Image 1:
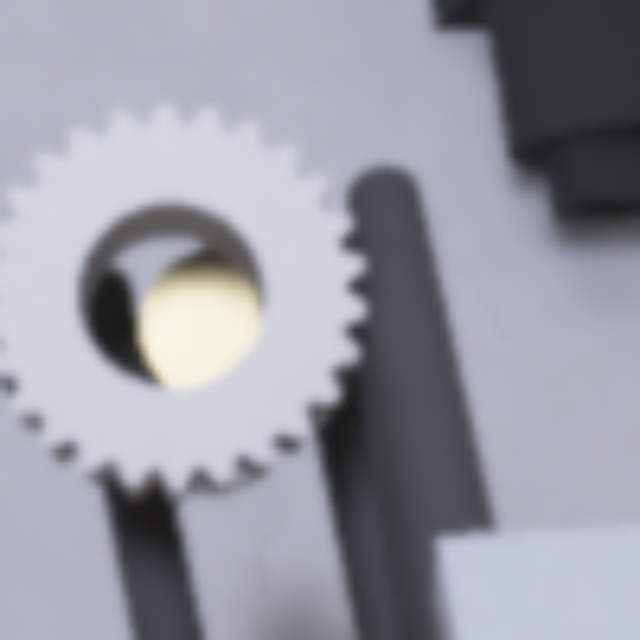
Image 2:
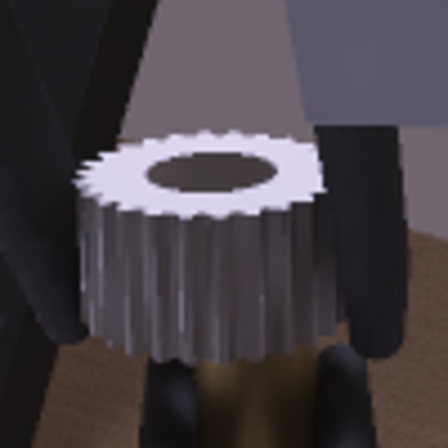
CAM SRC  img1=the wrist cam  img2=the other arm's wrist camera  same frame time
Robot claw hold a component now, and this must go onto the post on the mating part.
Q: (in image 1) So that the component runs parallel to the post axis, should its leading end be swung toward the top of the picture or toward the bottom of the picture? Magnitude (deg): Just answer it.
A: 0 deg

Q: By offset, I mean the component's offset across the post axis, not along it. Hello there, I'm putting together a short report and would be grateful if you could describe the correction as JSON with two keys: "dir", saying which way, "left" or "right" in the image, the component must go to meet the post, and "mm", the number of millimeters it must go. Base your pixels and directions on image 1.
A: {"dir": "right", "mm": 4.2}

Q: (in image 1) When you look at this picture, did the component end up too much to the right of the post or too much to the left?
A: left

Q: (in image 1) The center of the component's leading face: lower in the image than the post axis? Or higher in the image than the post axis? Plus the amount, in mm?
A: Lower, 0.1 mm
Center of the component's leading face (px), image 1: (172, 323)
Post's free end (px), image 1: (224, 324)
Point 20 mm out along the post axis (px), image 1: (229, 286)
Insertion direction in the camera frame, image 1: [-0.01, 0.28, 0.96]
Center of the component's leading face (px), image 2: (216, 309)
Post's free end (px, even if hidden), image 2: (254, 321)
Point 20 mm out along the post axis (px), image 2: (250, 144)
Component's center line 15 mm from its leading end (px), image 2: (211, 177)
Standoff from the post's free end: 1.2 mm
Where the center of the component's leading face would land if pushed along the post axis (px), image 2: (216, 319)
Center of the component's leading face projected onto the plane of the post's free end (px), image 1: (172, 325)

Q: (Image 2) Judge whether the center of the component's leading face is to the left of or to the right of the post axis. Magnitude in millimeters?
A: Left, 4.1 mm
